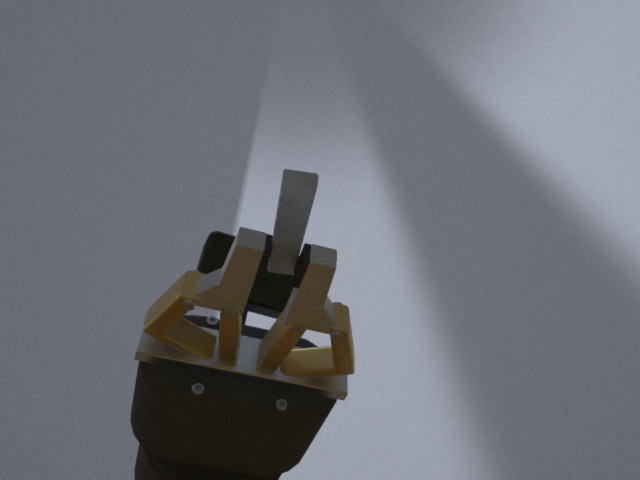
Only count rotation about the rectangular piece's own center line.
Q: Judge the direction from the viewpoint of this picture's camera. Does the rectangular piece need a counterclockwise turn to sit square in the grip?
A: no
